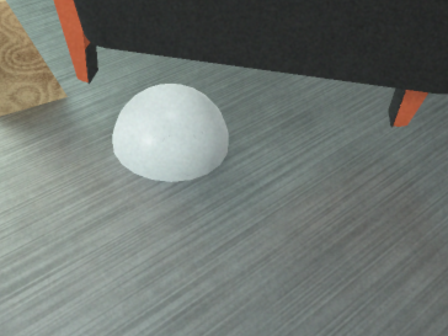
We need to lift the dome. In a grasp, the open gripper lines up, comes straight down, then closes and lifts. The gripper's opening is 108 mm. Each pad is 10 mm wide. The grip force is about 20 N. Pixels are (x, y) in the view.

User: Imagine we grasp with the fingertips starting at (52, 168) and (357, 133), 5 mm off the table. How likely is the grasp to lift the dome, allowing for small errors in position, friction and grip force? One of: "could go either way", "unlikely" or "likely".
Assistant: could go either way
